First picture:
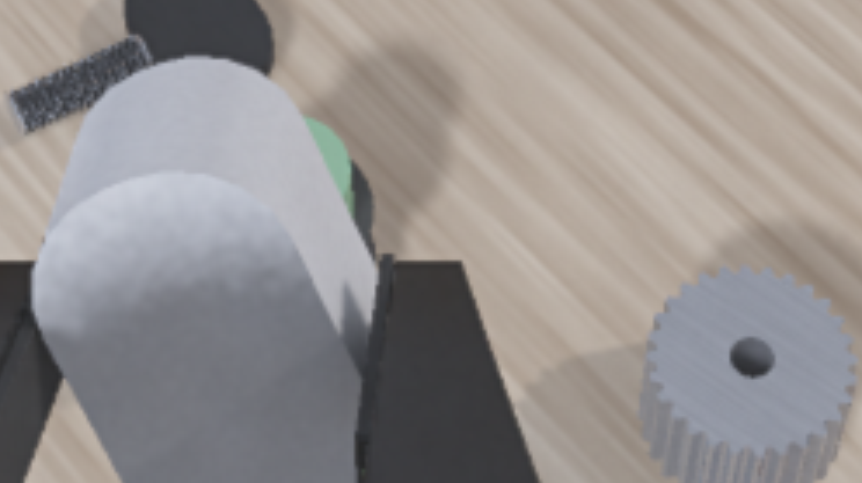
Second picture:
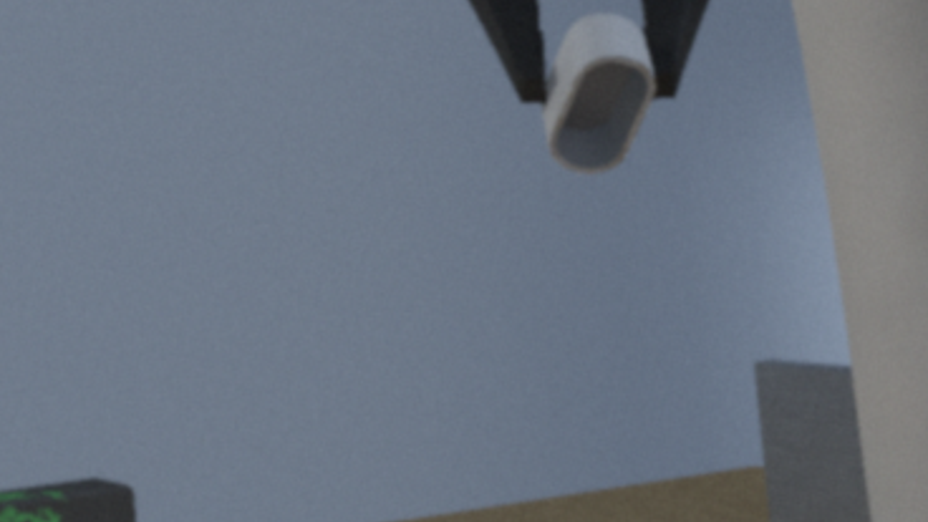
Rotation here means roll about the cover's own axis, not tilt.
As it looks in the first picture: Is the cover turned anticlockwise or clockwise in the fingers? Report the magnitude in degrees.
anticlockwise, 22°
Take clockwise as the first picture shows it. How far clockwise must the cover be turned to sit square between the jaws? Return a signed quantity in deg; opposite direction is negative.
22
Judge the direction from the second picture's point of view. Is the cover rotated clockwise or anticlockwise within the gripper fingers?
clockwise
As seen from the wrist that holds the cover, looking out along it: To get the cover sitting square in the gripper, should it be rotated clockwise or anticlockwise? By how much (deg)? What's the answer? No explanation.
clockwise, 22°
